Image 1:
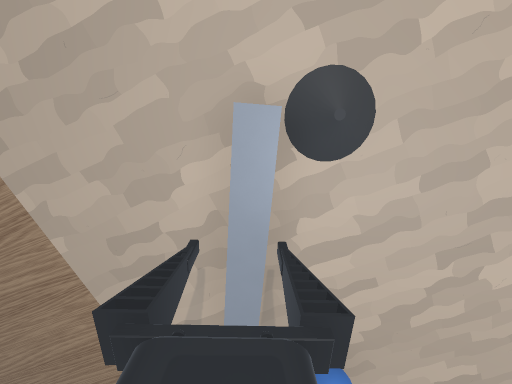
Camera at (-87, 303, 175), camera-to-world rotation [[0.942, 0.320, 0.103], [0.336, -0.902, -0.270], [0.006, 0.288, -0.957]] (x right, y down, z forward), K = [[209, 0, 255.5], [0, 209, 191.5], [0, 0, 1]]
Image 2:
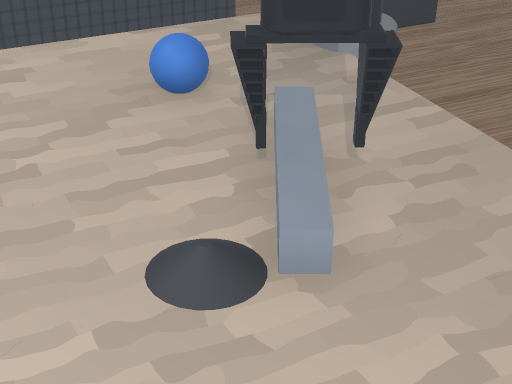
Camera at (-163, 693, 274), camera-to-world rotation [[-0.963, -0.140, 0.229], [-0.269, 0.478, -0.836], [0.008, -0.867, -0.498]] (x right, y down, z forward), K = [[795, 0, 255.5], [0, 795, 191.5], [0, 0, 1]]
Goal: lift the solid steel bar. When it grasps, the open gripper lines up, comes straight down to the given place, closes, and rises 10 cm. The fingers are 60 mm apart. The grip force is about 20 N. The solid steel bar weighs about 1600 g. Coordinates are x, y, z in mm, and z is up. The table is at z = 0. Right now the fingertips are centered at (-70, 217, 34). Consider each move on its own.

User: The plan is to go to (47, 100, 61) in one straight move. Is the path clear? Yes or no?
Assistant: Yes

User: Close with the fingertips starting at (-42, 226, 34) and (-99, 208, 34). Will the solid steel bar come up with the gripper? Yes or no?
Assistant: No

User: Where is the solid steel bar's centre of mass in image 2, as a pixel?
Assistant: (298, 166)
